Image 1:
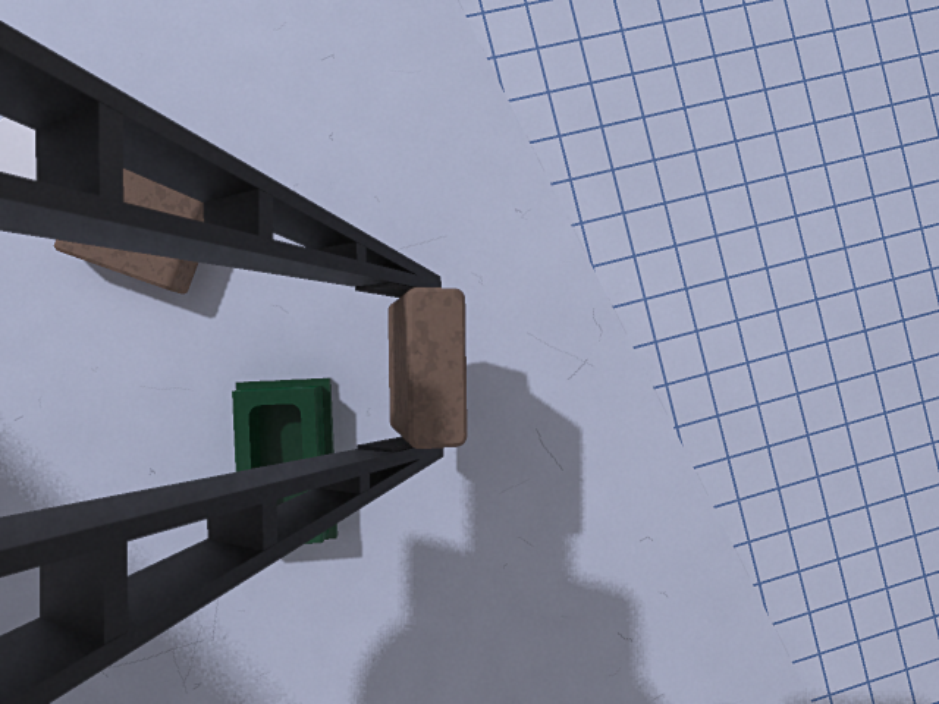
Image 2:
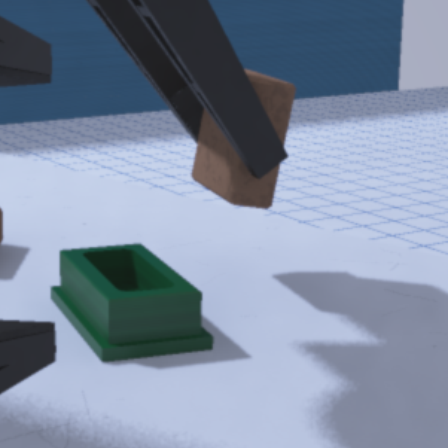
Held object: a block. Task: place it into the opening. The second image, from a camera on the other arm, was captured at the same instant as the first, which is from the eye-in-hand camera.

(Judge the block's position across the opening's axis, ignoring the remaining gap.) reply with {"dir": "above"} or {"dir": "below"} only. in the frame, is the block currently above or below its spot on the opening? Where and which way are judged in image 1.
{"dir": "above"}

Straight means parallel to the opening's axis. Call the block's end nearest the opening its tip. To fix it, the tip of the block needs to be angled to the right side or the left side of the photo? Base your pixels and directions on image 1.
It needs to be angled to the right side.

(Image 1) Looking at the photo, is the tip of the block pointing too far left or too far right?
It's pointing too far left.

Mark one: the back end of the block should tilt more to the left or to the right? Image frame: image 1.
left

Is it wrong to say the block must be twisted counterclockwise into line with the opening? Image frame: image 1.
No

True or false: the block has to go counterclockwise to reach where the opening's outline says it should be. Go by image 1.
True.

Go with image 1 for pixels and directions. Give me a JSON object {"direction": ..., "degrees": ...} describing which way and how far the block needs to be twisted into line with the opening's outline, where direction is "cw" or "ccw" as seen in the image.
{"direction": "ccw", "degrees": 2}

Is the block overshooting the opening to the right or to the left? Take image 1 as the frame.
right

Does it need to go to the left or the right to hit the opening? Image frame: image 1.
left
